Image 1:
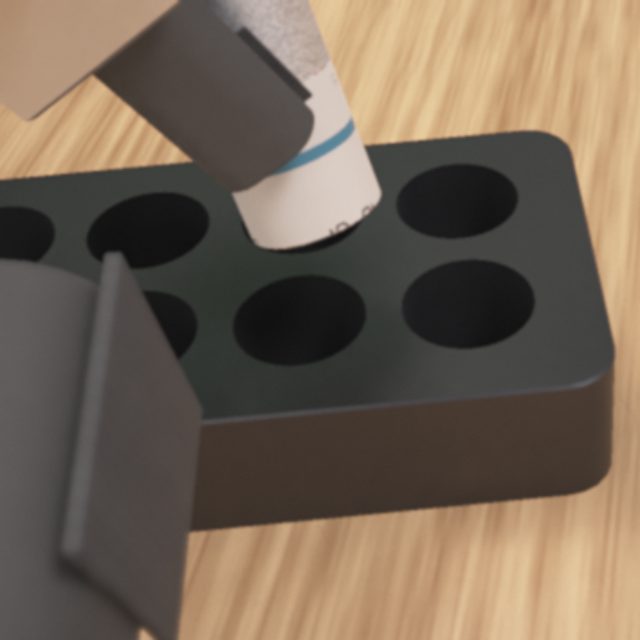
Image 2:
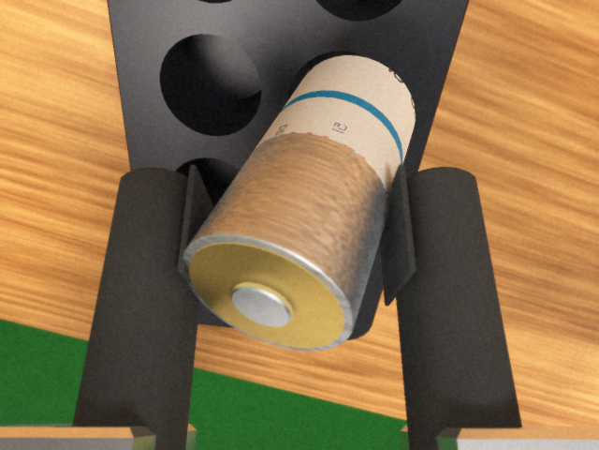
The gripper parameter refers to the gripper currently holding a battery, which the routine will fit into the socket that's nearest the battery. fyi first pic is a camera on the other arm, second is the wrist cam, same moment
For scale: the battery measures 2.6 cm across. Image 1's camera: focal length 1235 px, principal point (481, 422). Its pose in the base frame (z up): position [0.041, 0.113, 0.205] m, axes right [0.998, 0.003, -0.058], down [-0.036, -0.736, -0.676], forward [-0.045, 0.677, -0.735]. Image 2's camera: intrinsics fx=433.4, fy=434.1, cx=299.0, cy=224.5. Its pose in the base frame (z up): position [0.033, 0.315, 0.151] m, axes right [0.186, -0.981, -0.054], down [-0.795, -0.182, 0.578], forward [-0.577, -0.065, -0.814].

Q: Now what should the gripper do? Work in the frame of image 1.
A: Swing the battery's back end 10 degrees to the right and 17 degrees toward the viewer, pivoting on its tip. Move the battery 8 mm to the left and 3 mm away from the viewer. Then push it straight in.
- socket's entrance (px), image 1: (299, 318)
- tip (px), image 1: (317, 216)
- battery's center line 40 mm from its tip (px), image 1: (233, 12)
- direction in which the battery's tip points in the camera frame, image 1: [0.30, 0.81, 0.51]
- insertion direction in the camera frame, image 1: [0.06, 0.68, 0.73]
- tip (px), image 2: (353, 113)
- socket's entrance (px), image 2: (337, 104)
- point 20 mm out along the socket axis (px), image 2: (339, 133)
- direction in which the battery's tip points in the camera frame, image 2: [0.33, -0.69, 0.64]
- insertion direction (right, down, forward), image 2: [0.05, -0.58, 0.81]
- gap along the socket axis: 27 mm
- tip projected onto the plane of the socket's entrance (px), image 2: (348, 75)
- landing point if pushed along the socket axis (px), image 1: (337, 320)

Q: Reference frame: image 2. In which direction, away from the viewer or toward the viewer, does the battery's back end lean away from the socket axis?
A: away

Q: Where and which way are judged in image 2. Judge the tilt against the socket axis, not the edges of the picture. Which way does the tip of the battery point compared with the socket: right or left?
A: Right

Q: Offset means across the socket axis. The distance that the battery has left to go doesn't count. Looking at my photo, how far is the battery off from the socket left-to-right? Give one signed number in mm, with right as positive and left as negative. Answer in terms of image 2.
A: +4 mm

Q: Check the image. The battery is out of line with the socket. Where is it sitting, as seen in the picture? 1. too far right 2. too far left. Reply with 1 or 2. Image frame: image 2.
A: 1
